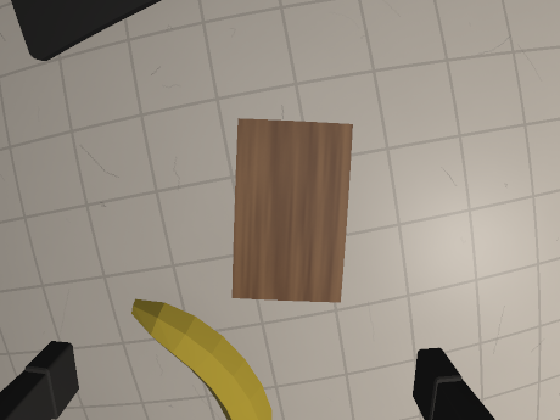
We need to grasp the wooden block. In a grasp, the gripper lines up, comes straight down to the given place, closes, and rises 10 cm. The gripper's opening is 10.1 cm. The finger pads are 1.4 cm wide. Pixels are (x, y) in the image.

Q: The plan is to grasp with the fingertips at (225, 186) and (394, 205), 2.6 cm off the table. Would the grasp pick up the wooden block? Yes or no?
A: Yes
